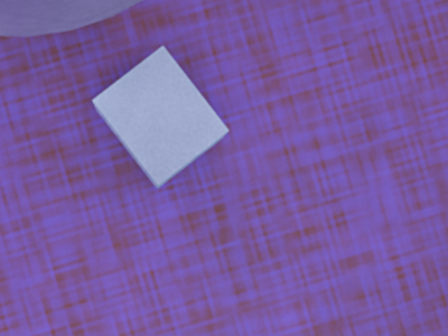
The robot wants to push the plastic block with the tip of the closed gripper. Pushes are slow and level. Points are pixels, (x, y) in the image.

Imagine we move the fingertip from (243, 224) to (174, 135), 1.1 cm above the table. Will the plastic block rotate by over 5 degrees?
No

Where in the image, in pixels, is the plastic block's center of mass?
(160, 120)
